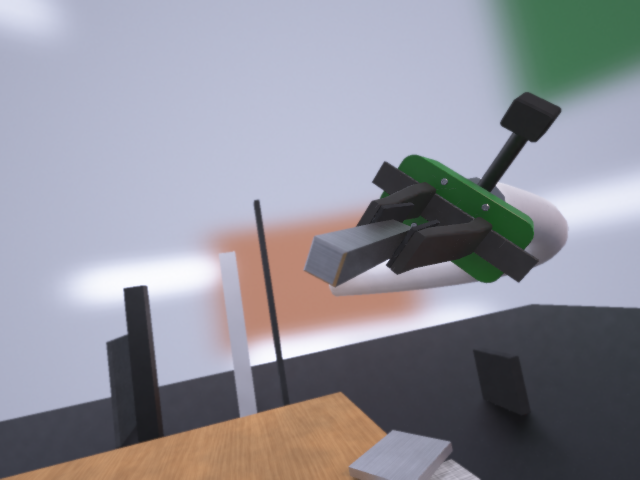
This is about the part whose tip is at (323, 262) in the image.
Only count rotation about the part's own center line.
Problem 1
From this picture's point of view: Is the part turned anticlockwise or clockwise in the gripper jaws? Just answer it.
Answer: anticlockwise

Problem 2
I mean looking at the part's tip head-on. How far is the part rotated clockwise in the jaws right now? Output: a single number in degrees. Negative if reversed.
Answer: -13.1
